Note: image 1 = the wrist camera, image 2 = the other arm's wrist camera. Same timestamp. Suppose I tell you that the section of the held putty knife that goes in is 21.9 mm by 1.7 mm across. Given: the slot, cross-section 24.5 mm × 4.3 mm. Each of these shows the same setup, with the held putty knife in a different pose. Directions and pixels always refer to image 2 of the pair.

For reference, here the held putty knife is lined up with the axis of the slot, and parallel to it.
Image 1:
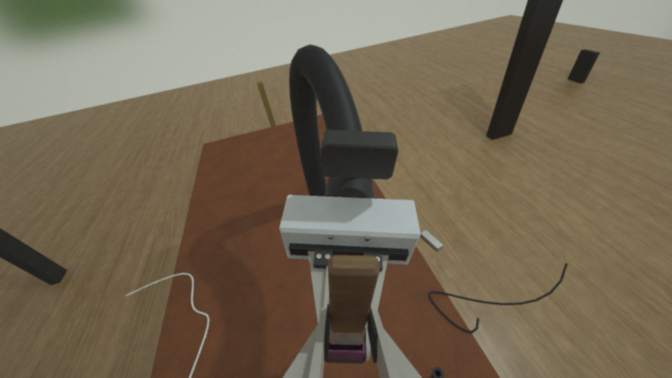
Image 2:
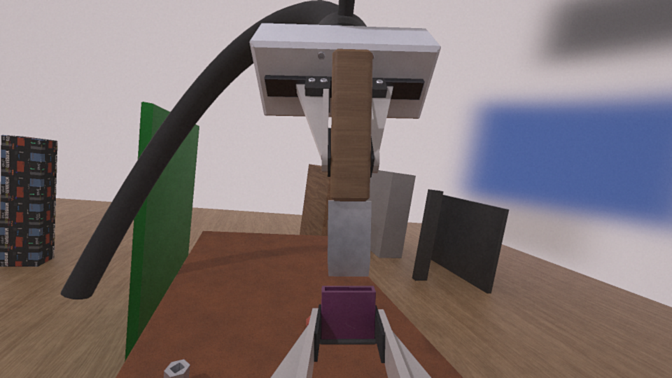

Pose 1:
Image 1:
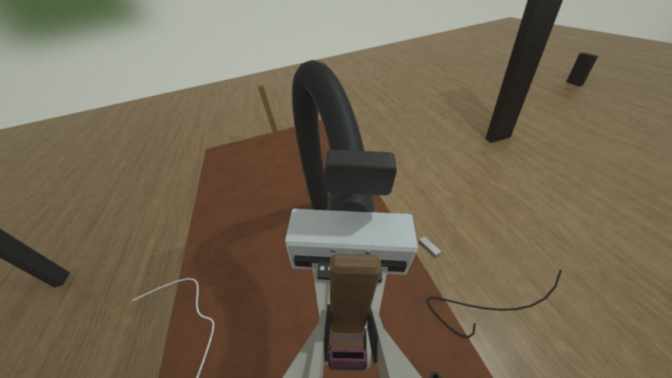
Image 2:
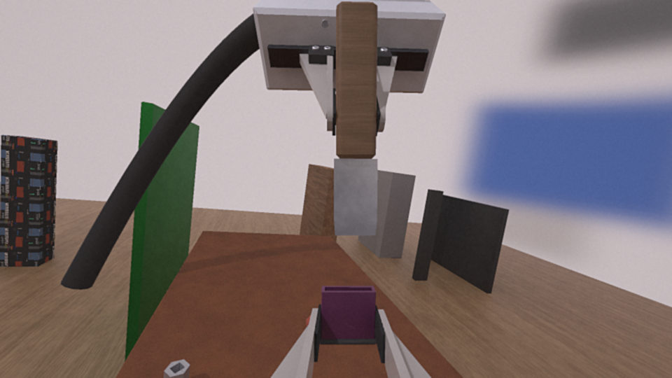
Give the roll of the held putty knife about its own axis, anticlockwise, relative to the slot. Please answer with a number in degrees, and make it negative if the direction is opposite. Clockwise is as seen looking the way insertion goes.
0
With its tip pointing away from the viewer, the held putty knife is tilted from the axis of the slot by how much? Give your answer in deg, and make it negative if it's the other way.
+1
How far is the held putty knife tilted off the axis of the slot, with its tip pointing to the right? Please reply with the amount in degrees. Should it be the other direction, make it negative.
+1
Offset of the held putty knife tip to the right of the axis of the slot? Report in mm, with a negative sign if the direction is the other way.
+3
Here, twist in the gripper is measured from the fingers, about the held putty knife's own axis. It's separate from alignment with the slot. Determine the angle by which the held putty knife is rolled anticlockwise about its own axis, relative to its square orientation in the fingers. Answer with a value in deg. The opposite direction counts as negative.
0
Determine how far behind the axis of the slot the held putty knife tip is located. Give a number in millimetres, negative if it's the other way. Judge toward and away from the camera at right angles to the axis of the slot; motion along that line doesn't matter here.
0
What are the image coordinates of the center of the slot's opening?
(348,289)
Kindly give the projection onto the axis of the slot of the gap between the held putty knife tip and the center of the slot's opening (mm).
28

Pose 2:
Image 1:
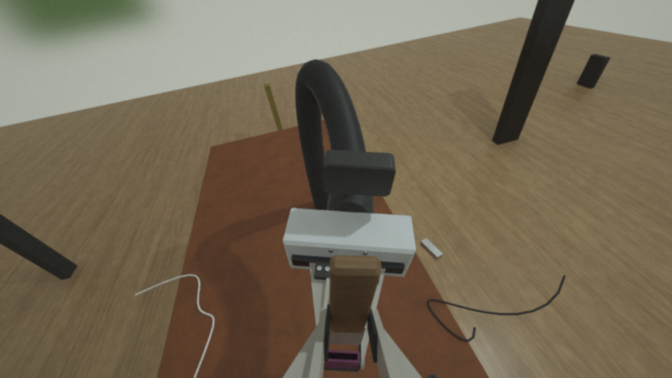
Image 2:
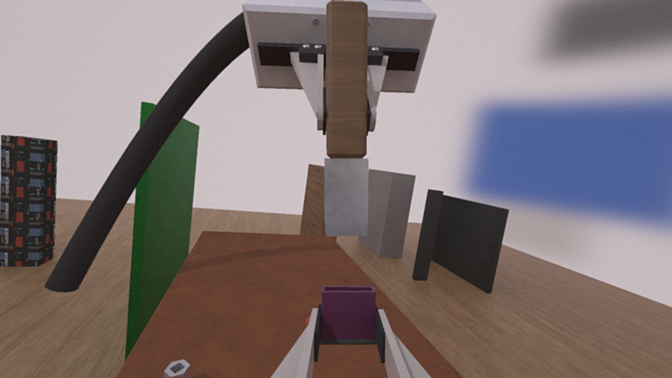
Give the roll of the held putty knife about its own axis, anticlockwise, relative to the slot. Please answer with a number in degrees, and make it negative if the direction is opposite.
+2
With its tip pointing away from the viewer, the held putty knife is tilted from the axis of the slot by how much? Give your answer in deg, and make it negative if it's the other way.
0
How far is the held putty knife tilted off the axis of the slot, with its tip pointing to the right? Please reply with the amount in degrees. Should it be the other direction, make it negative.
+1
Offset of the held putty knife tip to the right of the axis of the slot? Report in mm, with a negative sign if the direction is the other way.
-2
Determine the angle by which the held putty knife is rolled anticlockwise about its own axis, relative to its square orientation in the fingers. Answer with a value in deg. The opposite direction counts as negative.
0
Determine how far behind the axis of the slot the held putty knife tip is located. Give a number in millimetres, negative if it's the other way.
-2
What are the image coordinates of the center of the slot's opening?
(348,289)
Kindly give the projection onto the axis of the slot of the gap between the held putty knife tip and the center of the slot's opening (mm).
28

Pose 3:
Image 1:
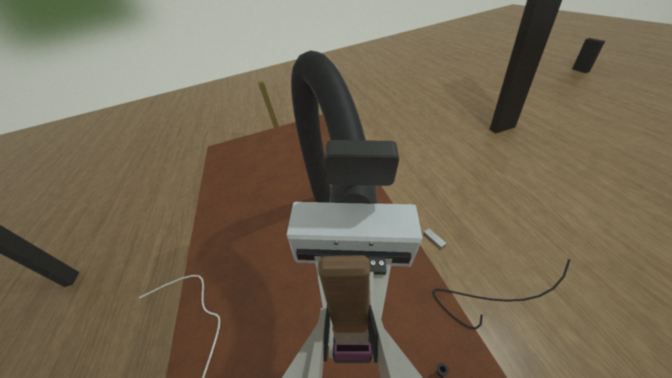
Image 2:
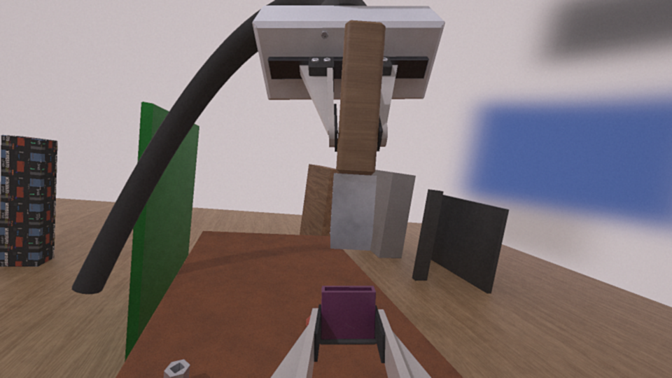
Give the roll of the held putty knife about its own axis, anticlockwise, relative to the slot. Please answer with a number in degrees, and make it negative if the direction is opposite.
0
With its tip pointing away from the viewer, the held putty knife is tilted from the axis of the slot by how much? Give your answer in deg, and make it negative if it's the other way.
+1
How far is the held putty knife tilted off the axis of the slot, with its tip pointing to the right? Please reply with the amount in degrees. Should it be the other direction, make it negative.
-3
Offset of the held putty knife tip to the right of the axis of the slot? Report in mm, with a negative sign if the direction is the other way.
+1
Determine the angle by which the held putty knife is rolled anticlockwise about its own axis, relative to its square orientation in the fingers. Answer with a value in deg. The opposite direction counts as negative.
0
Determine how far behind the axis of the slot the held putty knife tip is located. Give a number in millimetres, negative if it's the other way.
+2
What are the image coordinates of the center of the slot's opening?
(348,289)
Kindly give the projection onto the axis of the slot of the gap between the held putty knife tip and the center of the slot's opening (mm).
20
